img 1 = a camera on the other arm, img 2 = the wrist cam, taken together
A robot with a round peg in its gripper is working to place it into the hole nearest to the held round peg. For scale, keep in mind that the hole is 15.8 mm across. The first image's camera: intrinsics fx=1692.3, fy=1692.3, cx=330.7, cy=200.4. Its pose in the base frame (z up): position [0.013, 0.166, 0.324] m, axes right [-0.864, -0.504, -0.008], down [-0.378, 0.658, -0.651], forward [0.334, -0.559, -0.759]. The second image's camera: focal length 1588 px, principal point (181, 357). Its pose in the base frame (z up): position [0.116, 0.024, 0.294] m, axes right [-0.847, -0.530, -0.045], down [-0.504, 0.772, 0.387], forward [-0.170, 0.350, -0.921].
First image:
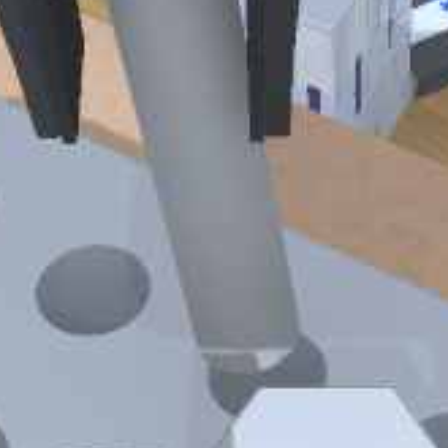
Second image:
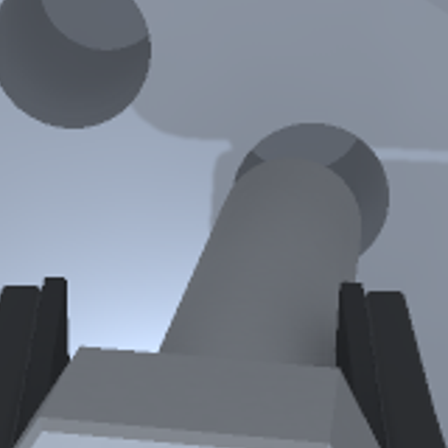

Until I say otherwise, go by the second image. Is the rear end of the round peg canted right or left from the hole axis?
Left
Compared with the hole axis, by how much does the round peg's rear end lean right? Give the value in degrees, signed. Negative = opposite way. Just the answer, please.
-5
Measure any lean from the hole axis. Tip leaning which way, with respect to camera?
Away from the camera.
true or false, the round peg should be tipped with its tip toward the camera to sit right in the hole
true
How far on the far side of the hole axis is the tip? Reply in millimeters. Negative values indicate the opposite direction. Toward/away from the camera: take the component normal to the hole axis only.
-0.4
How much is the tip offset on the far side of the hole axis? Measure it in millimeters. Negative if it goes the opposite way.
-0.4
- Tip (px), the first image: (247, 331)
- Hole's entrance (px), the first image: (267, 373)
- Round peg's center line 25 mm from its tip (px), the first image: (217, 198)
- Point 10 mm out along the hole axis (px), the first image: (264, 328)
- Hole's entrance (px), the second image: (310, 199)
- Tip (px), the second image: (290, 226)
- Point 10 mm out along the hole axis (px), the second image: (313, 231)
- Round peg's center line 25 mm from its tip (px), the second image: (267, 311)
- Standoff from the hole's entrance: 9.3 mm
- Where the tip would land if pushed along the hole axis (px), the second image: (288, 197)
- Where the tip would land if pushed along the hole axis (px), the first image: (250, 373)
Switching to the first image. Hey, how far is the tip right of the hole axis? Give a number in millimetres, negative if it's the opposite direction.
-2.1
